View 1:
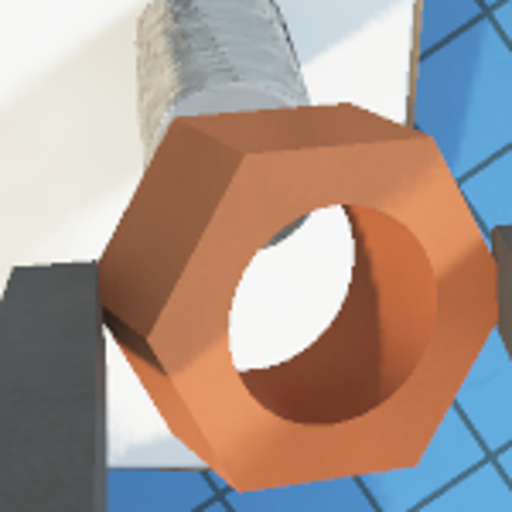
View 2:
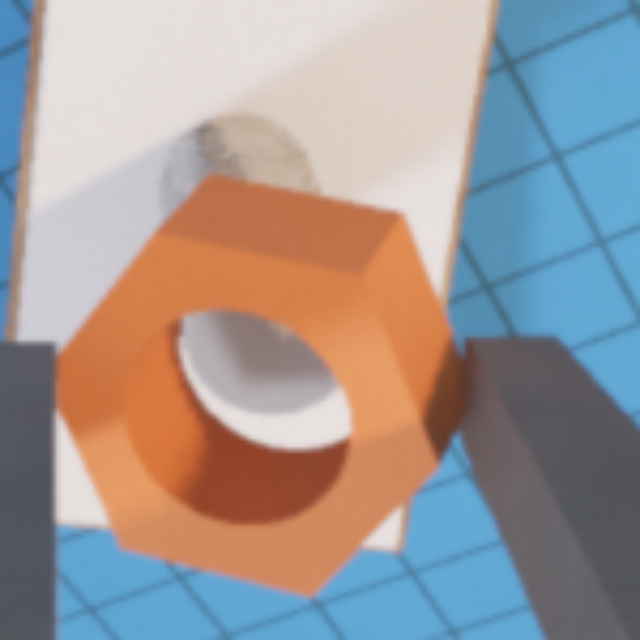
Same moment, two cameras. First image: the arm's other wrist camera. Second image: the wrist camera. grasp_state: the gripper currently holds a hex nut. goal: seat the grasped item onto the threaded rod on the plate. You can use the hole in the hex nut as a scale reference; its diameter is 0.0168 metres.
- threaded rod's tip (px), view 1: [235, 171]
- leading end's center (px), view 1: [257, 268]
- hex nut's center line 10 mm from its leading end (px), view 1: [313, 303]
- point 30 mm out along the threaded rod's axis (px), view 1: [261, 305]
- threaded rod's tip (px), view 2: [276, 332]
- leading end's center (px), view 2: [285, 347]
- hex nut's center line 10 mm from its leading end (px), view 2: [248, 399]
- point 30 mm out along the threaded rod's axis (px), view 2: [316, 480]
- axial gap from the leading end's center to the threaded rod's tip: 13.4 mm
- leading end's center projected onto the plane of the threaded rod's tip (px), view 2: [268, 290]
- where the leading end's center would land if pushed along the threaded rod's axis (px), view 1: [246, 211]
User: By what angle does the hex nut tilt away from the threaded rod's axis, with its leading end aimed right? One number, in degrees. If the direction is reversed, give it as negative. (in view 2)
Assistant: 21
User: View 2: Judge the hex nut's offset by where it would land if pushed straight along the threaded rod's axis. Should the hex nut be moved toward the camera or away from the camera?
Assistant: away from the camera
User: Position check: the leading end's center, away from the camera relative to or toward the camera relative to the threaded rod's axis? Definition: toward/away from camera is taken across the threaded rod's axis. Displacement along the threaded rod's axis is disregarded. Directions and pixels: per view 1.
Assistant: away
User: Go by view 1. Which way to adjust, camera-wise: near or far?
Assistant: Near.
